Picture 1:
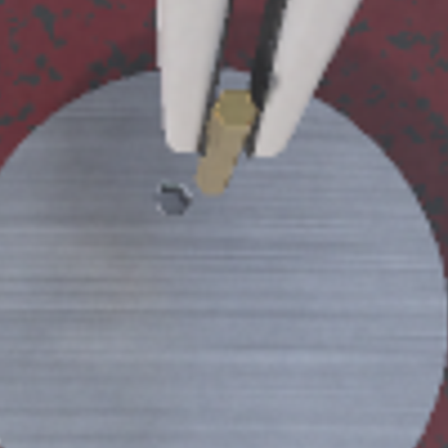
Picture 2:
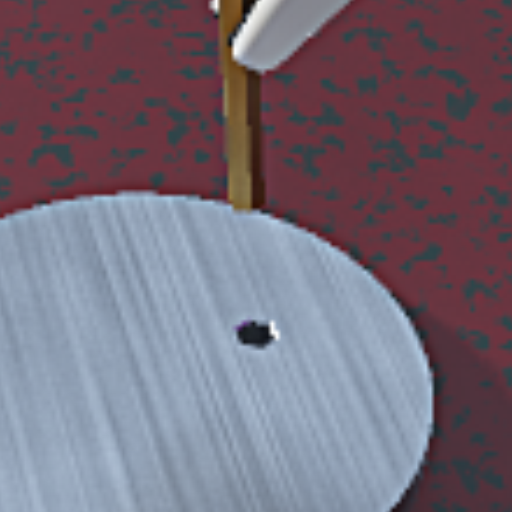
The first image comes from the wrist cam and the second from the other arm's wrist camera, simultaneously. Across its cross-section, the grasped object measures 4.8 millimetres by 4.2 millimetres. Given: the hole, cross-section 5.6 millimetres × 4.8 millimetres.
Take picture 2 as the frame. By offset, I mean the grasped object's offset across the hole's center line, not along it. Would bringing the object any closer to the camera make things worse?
Yes
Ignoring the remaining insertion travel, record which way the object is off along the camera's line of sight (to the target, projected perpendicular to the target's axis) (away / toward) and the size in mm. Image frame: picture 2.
Toward, 2.3 mm
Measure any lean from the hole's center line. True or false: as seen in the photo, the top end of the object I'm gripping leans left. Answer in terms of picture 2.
True
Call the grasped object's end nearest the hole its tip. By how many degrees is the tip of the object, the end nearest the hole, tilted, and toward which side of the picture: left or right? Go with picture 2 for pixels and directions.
6° to the right
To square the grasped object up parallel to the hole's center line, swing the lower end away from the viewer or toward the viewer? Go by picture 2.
away
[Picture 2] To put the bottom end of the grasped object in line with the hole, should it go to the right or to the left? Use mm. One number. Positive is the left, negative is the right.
-2.4
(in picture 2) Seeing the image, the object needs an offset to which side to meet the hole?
The right
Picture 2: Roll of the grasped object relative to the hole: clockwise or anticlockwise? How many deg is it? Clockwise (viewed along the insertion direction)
Can't tell exactly from this view: probably between 12 degrees clockwise and 22 degrees anticlockwise. I'd look again from closer, or from another side.
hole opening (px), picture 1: [173, 199]
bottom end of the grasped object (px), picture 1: [212, 179]
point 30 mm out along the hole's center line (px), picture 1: [208, 148]
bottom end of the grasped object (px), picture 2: [247, 204]
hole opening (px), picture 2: [256, 333]
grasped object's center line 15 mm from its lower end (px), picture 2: [242, 105]
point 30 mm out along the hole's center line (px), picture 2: [269, 164]
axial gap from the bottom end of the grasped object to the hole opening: 25.0 mm
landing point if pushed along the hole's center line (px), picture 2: [237, 343]
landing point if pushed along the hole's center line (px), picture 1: [182, 219]
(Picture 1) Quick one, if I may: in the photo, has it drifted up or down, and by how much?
Down, 3.0 mm
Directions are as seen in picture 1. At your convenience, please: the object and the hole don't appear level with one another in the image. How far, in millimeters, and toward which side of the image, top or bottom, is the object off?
Toward the bottom, 3.0 mm
